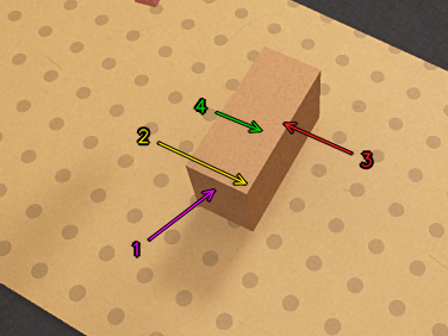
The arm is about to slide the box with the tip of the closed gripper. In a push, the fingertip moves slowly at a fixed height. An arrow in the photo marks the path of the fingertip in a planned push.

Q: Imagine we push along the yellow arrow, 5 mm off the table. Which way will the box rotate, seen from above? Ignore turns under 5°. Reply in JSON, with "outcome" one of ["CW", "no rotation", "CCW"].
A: {"outcome": "CCW"}
